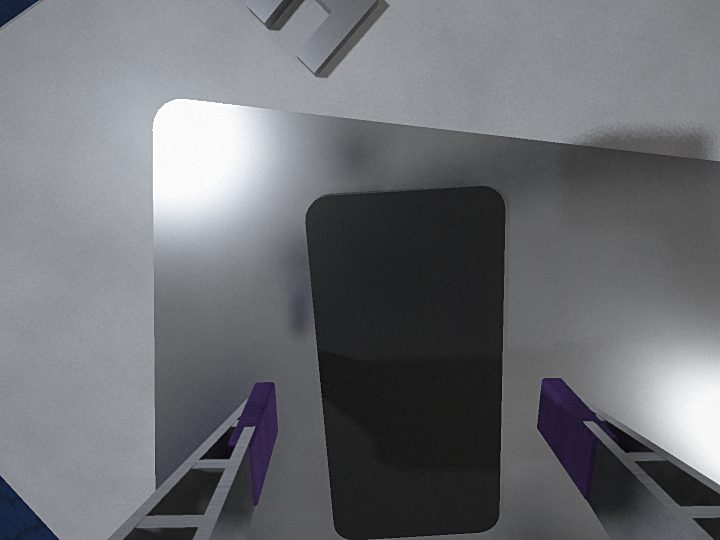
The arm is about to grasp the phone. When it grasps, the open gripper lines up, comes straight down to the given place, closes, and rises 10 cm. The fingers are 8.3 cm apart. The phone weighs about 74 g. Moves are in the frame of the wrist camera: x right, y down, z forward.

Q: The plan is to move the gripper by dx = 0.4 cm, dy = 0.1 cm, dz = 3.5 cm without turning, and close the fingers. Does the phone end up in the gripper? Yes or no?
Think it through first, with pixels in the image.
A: Open fingertips: (304, 381) and (513, 378)
Their height above the table: 0.6 cm
Way in: clear.
The fingers overlap it by 0.3 cm from their tips.
Width at the pads: 7.1 cm
Once gripped, the pads press on it head-on.
Weight: about 74 g
Center of mass: (410, 376), 0.1 cm horizontally from the middle of where it's gripped
The pads can hold that.
Answer: Yes

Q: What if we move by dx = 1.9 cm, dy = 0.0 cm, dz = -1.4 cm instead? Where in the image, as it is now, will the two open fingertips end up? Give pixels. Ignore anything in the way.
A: (335, 422) and (625, 418)

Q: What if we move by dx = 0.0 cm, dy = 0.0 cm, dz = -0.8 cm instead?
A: (271, 416) and (550, 412)
